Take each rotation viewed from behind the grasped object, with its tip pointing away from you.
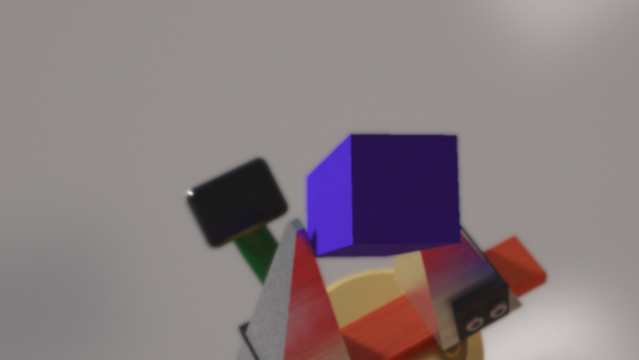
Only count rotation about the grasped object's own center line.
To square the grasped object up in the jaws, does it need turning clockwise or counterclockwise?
Clockwise
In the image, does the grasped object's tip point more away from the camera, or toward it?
Toward
